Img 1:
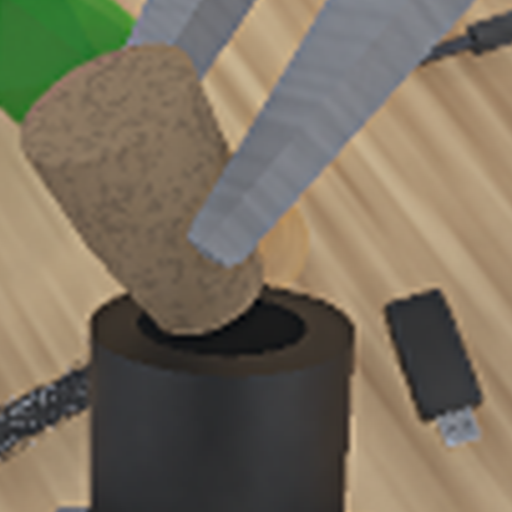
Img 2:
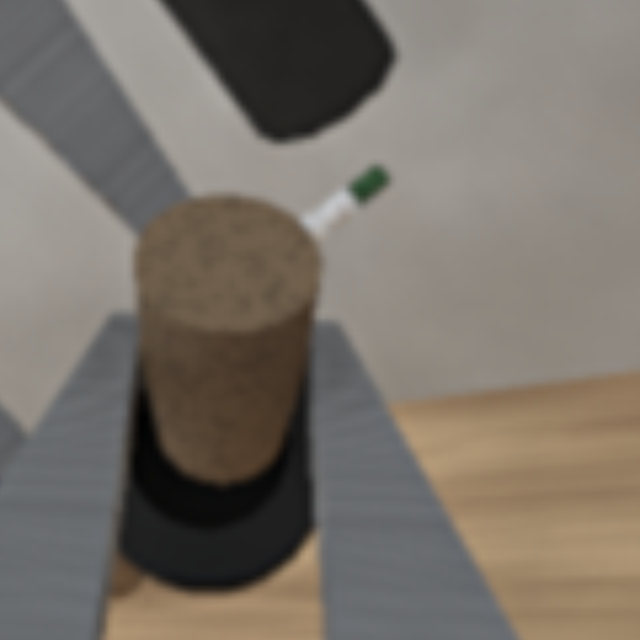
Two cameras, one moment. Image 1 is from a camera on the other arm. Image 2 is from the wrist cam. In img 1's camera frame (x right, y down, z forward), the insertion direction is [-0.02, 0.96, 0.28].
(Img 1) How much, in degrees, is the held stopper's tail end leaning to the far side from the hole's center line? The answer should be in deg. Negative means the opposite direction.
-23

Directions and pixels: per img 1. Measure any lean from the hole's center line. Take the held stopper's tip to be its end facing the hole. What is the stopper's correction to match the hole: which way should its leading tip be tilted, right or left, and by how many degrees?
Left, 23 degrees

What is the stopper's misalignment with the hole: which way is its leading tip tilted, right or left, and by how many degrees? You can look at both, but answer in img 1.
Right, 23 degrees

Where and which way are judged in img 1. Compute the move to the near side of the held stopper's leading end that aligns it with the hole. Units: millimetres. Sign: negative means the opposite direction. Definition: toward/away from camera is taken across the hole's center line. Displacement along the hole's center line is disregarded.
0.5

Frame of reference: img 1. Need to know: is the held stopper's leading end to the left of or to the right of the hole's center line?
left
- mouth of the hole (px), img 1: x=222, y=323
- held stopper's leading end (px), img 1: x=207, y=290
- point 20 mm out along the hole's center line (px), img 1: x=228, y=141
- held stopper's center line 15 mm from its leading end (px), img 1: x=150, y=185
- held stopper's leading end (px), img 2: x=220, y=429
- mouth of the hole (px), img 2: x=206, y=441
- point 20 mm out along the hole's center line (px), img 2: x=205, y=421
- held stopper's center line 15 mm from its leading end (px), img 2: x=224, y=334
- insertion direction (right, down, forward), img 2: [0.03, 0.39, 0.92]
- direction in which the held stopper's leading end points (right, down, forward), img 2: [-0.01, 0.82, 0.57]
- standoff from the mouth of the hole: 3.6 mm
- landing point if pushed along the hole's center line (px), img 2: x=220, y=433
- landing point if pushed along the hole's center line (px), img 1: x=206, y=321

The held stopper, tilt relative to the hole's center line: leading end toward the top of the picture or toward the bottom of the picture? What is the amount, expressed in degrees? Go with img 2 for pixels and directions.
32° down

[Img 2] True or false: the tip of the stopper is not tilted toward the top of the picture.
True
